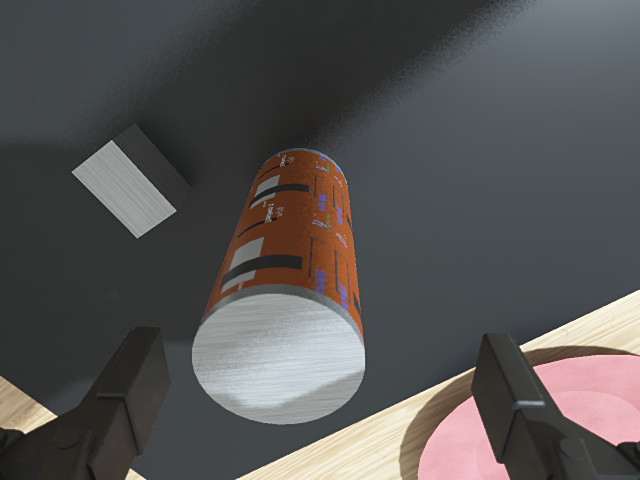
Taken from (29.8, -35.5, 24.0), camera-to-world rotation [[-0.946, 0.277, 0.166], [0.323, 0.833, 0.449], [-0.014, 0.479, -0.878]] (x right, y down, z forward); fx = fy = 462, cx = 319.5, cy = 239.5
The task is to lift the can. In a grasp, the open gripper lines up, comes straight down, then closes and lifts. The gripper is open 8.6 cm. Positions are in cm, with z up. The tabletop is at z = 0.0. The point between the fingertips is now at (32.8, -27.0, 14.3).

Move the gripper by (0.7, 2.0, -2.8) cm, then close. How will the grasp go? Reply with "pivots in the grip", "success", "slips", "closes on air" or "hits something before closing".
success

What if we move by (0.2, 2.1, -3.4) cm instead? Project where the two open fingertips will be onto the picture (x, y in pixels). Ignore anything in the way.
(217, 334) and (453, 338)
